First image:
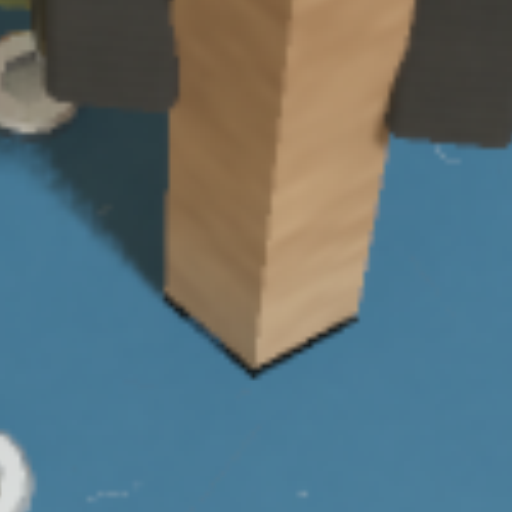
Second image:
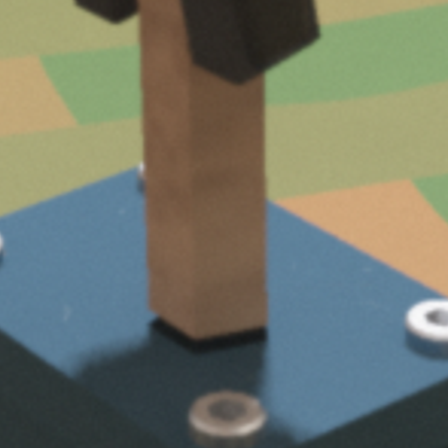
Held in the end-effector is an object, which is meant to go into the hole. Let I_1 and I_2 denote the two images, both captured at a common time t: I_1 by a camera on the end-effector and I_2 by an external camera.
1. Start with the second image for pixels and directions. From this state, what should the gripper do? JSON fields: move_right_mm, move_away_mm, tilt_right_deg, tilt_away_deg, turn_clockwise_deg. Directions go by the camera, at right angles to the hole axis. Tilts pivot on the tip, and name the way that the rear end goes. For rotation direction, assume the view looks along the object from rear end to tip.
{"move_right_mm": -0.1, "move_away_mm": 0.0, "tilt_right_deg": 0, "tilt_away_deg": 0, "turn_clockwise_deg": 0}
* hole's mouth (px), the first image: [263, 281]
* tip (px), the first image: [264, 273]
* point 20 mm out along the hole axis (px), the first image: [277, 155]
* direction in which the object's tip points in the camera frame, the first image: [-0.11, 0.42, 0.90]
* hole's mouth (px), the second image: [212, 322]
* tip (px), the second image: [212, 307]
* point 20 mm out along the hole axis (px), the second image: [207, 131]
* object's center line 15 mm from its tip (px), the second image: [209, 164]
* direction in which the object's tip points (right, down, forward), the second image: [0.07, 0.92, 0.40]
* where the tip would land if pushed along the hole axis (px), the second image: [213, 322]
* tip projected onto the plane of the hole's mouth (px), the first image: [263, 282]
